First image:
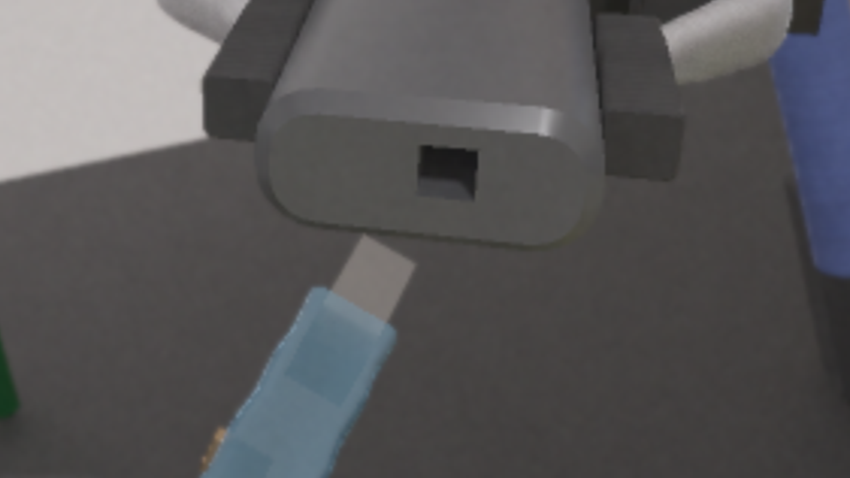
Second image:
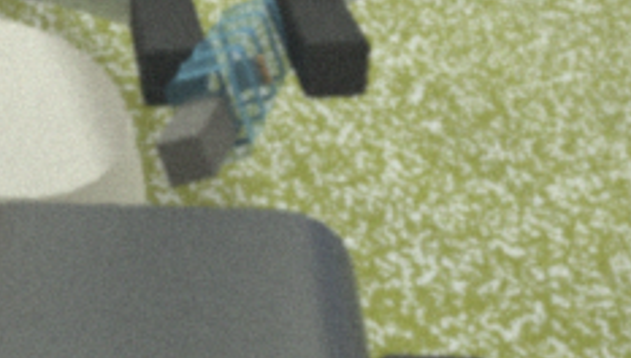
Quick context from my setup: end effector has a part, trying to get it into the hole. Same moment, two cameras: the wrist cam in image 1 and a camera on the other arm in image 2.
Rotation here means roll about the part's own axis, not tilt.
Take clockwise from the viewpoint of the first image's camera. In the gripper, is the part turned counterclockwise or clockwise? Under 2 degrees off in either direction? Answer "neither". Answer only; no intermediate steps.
clockwise
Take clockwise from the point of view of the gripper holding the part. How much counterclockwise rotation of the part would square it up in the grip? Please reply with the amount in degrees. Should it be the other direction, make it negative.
19.5
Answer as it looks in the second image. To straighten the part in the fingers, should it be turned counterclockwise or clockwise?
clockwise
